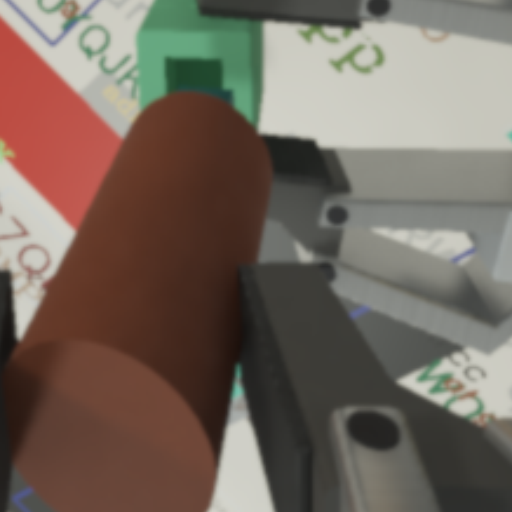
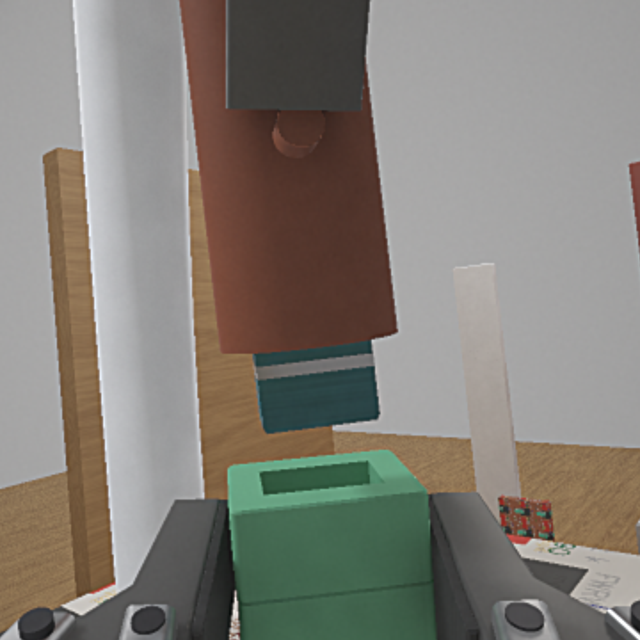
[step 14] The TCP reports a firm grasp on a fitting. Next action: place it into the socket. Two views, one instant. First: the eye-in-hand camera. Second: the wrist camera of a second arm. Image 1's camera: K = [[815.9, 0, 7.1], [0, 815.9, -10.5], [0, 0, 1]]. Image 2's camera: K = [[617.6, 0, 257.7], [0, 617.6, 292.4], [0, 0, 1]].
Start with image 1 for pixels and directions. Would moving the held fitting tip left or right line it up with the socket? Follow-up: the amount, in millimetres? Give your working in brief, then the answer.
Tip at (208, 129), socket at (194, 103)
Gap along the axis ≈ 11.0 mm
Pushed straight in, it lands at (214, 104)
Its miss has a component of 19.8 px right
Scale that way ≈ 5.04 px/mm
Offset = 19.8 / 5.04 = 3.9 mm
So: Left, 3.9 mm
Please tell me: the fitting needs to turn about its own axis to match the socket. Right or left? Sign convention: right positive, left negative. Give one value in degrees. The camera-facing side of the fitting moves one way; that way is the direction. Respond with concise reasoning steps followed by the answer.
Across its tip, its midline runs from (183, 127) to (234, 132)
Matched to the socket, that would run from (183, 127) to (234, 132)
So it's rolled about 0°
So: 0
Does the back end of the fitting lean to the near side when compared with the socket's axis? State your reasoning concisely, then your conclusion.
Tip at (208, 129)
50 mm back along its center line: (148, 305)
If it were straight, that would be at (167, 299)
The difference has a component of 12.3 px to the far side
At about 5.74 px/mm, that's 12.3 / 5.74 = 2.1 mm
Its back end leans asin(2.1 / 50) = 2° that way, so its tip points to the near side
So: No
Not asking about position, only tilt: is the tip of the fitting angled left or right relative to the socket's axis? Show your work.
Tip at (208, 129)
50 mm back along its center line: (148, 305)
If it were straight, that would be at (167, 299)
The difference has a component of 16.8 px left
At about 7.48 px/mm, that's 16.8 / 7.48 = 2.2 mm
Its back end leans asin(2.2 / 50) = 3° that way, so its tip points right
So: Right
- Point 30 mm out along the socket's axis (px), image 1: (172, 179)
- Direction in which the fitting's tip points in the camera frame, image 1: [0.38, -0.34, 0.86]
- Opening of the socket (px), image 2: (318, 476)
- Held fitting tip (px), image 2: (317, 421)
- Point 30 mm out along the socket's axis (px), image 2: (305, 307)
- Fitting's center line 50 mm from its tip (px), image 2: (283, 127)
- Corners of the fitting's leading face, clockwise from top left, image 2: (262, 422), (364, 409), (377, 419), (266, 434)
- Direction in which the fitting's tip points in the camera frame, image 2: [0.12, 0.99, 0.00]
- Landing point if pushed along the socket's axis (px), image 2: (323, 485)
